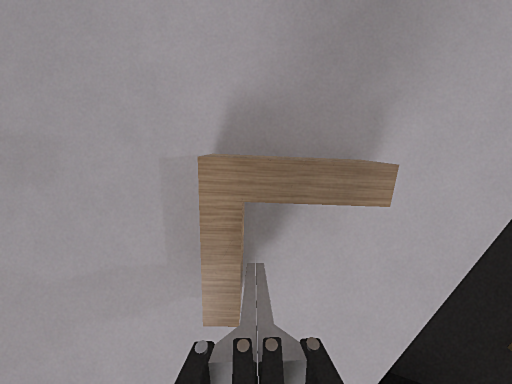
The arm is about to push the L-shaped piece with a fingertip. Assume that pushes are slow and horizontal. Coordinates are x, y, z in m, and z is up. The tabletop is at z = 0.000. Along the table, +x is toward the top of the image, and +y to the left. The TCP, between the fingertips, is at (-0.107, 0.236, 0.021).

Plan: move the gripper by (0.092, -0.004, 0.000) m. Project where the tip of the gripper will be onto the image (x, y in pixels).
(264, 123)

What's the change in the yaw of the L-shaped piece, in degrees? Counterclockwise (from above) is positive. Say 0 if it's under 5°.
0
